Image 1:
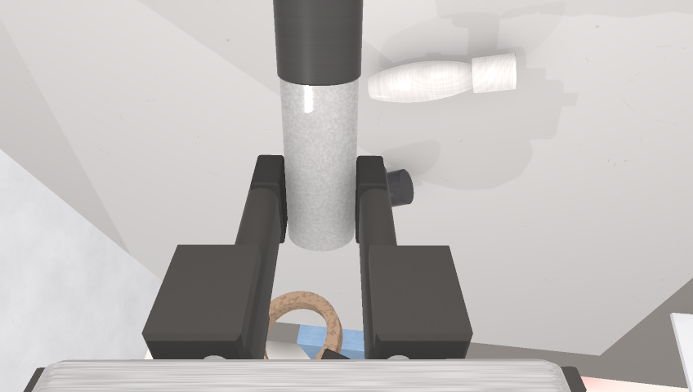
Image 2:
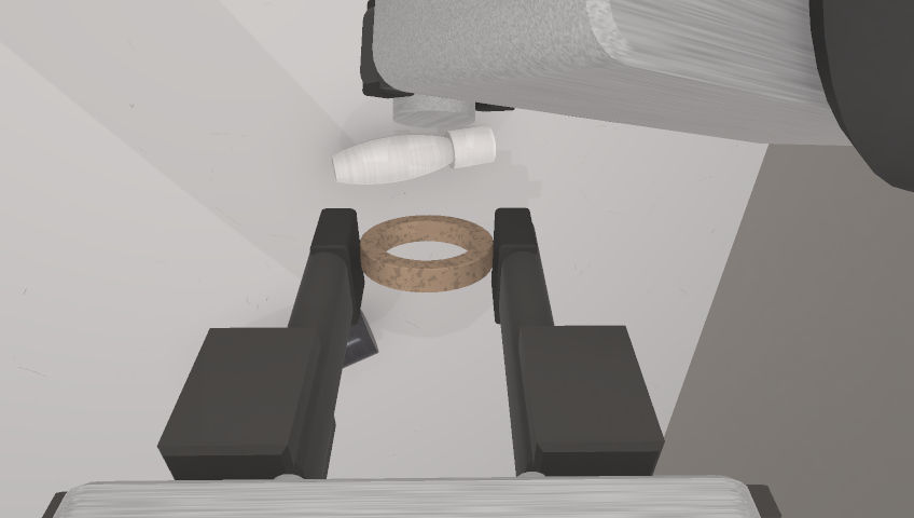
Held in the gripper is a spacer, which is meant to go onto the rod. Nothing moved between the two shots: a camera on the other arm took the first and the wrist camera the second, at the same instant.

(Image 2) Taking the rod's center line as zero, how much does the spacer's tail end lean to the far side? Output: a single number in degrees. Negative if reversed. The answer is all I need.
24

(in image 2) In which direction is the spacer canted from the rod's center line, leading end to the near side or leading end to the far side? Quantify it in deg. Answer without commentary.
24 degrees to the near side

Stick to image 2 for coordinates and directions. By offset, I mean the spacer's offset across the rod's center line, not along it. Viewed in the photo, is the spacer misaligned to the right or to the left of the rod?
Left

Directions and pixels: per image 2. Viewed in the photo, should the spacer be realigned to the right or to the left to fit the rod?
Right

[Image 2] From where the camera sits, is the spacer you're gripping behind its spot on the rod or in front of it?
In front

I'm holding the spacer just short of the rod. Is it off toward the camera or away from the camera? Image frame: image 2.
It's off toward the camera.
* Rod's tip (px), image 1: (321, 231)
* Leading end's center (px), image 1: (293, 333)
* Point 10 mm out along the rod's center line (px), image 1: (321, 255)
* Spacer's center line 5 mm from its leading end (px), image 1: (297, 338)
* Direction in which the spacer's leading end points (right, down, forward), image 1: [-0.18, -0.63, -0.76]
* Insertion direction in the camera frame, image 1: [0.01, -0.88, -0.48]
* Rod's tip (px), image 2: (434, 120)
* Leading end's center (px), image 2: (427, 239)
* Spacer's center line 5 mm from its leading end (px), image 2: (427, 257)
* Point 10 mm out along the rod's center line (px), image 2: (434, 155)
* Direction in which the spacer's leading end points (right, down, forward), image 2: [0.01, -0.90, -0.44]
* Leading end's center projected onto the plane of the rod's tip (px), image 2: (427, 105)
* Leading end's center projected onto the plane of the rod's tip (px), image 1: (289, 257)

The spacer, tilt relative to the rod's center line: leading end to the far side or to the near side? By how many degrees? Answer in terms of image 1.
21 degrees to the near side

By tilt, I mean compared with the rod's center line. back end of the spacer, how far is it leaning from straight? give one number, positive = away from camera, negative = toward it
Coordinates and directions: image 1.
+21°

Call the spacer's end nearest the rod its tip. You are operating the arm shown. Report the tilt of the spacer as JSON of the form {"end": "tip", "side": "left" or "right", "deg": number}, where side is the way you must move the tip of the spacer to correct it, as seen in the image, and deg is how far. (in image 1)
{"end": "tip", "side": "right", "deg": 13}

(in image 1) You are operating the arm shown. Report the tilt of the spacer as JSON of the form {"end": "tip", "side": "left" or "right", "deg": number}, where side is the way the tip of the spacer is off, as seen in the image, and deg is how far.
{"end": "tip", "side": "left", "deg": 13}

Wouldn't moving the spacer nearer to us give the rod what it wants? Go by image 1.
No

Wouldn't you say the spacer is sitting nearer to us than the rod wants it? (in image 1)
Yes

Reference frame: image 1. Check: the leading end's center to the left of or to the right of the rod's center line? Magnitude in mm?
11.1 mm left
